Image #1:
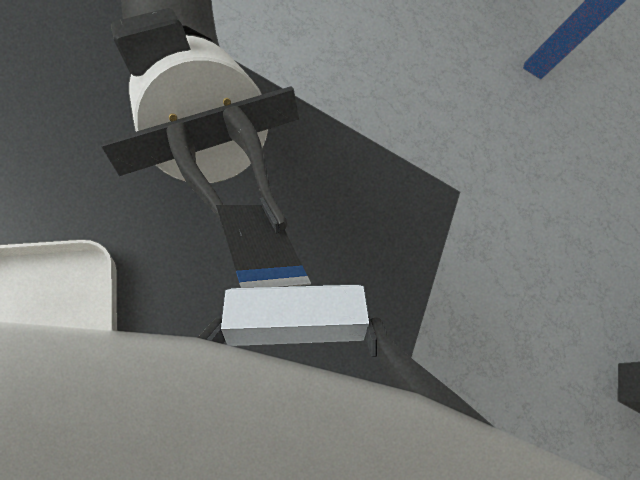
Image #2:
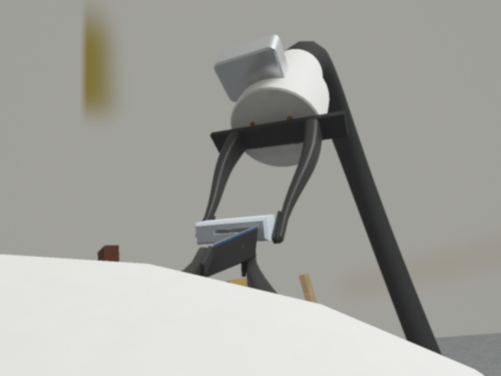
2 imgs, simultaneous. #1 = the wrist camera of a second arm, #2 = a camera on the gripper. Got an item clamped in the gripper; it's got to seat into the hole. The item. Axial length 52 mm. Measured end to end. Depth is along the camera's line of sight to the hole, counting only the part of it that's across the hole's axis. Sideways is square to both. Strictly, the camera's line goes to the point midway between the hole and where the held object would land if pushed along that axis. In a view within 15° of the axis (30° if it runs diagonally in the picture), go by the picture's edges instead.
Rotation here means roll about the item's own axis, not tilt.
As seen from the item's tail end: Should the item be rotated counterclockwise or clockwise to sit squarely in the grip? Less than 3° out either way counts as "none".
clockwise
